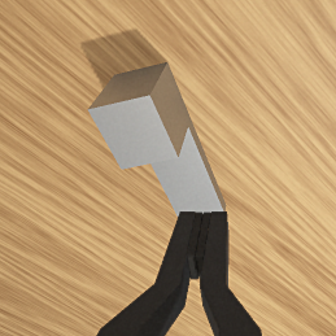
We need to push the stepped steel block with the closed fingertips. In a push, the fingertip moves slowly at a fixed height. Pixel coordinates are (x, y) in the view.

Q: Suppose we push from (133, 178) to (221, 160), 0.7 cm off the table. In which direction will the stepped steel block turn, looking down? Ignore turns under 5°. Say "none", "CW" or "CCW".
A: CCW
